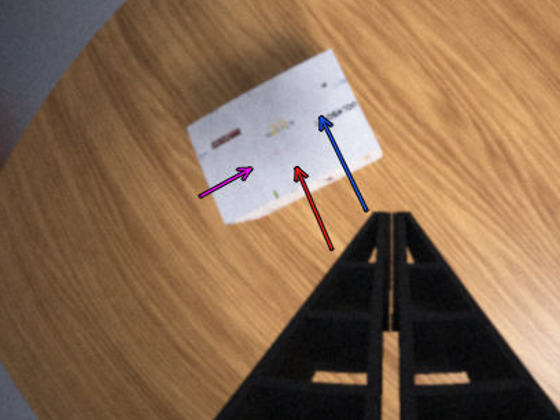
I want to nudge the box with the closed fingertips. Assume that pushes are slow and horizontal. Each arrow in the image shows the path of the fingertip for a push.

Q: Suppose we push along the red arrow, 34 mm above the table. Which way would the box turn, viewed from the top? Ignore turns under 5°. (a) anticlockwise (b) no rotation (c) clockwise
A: b
